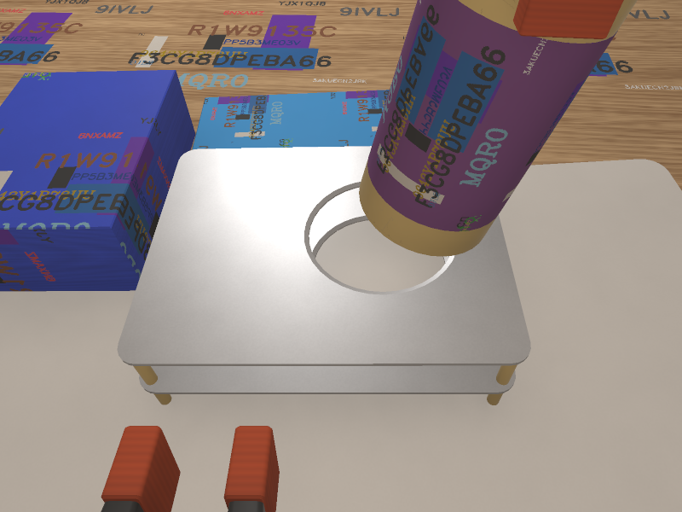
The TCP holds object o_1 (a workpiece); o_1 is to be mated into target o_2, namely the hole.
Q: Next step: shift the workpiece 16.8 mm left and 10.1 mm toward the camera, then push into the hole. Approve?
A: No. Swing the workpiece's rear end 13° left, pivoting on its leading end. Then make that move, and slide it straight in.
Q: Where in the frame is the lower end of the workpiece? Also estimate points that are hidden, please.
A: [422, 206]
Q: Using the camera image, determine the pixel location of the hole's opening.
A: [380, 231]
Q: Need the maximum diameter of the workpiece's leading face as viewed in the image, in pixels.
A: 124
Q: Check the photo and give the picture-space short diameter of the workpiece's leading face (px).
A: 84
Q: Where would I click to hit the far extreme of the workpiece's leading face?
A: [424, 165]
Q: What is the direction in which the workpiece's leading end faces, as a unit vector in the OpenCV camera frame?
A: [-0.19, 0.60, 0.77]
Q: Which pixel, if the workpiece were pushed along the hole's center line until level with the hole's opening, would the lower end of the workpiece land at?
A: [421, 217]
